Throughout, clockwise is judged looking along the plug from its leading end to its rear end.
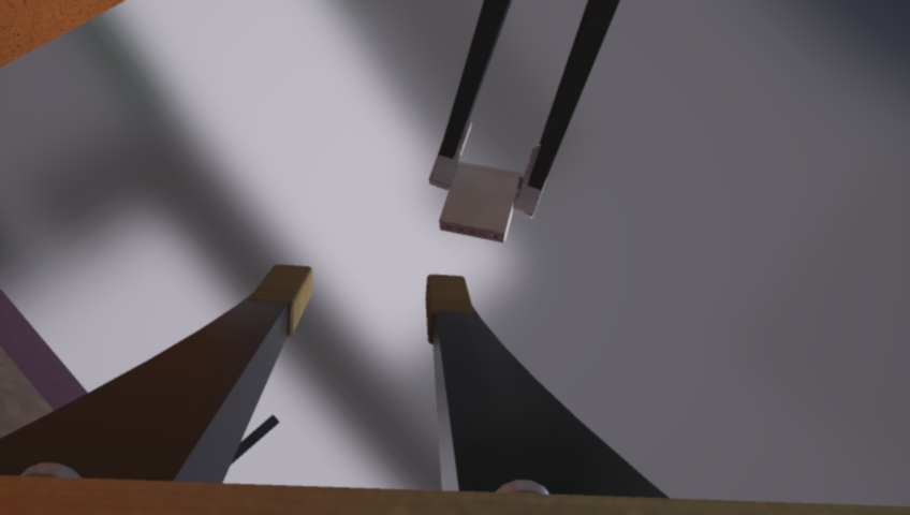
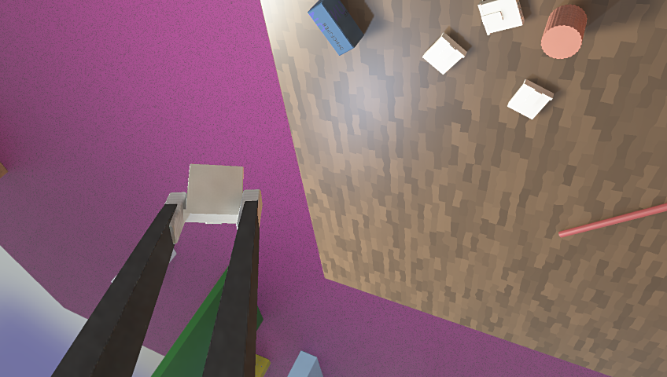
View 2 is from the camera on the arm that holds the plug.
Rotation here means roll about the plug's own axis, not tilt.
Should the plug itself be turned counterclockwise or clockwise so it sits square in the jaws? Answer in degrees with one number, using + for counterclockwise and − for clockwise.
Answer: -12
